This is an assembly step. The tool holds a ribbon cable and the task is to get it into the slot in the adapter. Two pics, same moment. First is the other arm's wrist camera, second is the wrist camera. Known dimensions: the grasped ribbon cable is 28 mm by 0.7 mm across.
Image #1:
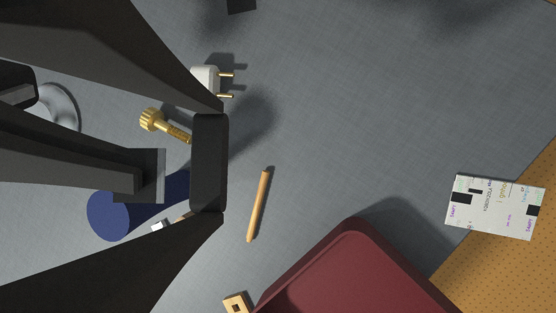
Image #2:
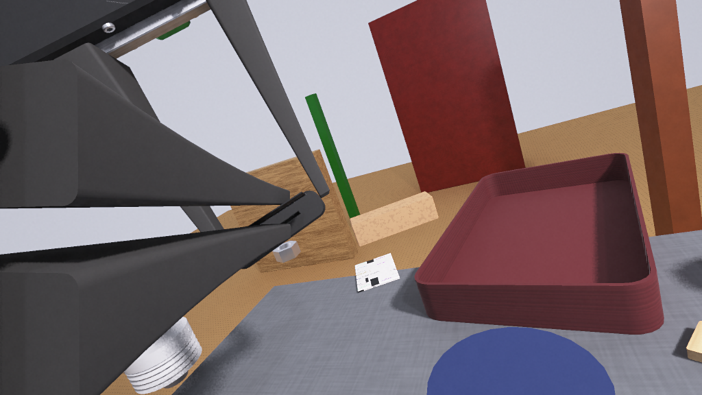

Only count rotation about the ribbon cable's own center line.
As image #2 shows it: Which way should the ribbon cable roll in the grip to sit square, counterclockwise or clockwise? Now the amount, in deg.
32.0° clockwise
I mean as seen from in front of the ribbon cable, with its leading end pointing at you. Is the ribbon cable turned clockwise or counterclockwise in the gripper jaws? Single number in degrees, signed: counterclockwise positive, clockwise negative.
-32.0
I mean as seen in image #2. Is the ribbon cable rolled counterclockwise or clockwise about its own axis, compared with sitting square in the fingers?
counterclockwise
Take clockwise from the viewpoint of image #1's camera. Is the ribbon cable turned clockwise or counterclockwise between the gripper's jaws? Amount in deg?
32.0° clockwise
